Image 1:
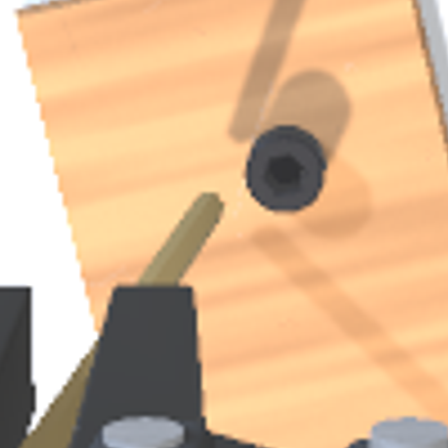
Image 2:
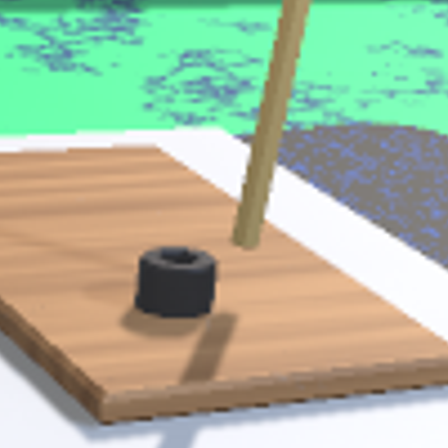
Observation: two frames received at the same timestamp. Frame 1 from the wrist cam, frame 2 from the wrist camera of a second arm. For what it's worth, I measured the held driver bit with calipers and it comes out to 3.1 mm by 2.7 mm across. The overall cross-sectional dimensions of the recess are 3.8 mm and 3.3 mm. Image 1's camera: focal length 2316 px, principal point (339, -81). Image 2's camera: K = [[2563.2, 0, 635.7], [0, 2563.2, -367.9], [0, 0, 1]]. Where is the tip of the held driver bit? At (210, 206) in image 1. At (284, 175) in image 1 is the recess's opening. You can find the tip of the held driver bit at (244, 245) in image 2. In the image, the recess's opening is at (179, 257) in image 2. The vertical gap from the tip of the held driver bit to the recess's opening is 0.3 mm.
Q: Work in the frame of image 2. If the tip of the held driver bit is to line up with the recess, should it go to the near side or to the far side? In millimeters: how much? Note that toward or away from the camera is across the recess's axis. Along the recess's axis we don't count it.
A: 4.5 mm to the near side
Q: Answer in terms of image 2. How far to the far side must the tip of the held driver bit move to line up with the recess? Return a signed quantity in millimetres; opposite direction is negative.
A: -4.5
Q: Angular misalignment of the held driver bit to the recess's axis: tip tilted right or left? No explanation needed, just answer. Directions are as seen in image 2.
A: Left
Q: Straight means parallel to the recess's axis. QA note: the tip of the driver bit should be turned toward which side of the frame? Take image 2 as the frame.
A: Right
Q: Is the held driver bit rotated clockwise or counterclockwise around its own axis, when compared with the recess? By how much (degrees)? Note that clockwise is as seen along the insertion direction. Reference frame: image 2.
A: Can't tell exactly from this view: somewhere between 15.0° clockwise and 17.0° counterclockwise. A closer look or another angle would help.
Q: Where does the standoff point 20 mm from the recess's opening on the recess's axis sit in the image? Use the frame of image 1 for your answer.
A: (274, 228)
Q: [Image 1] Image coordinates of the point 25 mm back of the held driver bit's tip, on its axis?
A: (154, 288)
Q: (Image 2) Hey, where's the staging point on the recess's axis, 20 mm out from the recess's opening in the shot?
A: (202, 54)
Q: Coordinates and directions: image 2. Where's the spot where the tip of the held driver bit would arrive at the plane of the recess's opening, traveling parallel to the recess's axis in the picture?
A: (243, 248)
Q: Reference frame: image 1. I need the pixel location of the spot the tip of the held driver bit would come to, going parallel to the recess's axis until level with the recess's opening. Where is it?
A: (210, 205)
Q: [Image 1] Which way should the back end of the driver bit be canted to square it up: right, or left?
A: It should be canted right.
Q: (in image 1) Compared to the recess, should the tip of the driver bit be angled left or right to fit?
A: Left.
